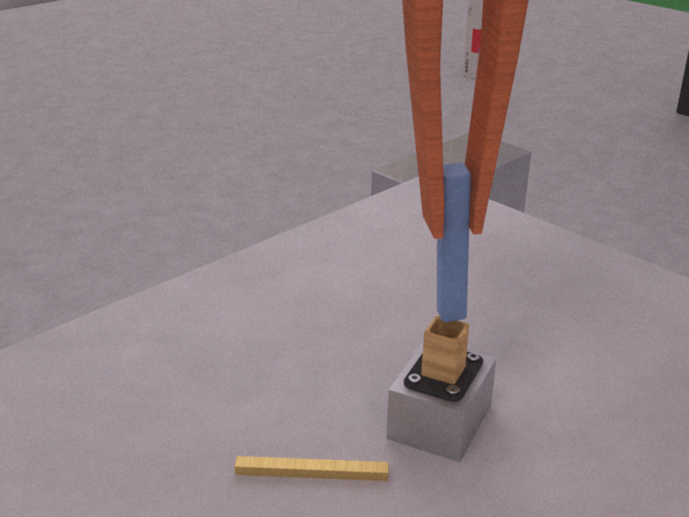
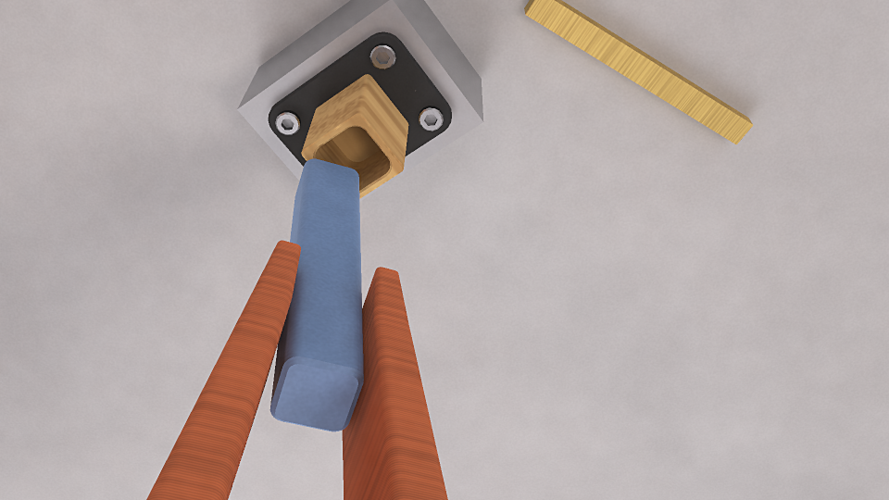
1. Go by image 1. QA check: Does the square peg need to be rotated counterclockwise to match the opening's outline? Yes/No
No
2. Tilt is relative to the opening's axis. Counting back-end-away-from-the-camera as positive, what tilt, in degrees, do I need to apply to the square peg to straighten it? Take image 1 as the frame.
6 degrees
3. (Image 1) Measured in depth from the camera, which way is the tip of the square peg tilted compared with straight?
Away from the camera
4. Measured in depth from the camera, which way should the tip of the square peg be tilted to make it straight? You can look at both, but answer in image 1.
Toward the camera
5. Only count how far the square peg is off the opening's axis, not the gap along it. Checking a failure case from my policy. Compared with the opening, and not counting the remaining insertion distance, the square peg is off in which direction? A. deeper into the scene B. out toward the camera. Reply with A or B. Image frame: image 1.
A
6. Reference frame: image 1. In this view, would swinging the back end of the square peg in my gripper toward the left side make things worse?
Yes
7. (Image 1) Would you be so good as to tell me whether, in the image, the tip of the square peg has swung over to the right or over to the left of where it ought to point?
It has swung 3° over to the right.
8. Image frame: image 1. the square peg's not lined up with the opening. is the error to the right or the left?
to the right
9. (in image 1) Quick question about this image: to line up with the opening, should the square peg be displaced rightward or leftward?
It should be displaced leftward.
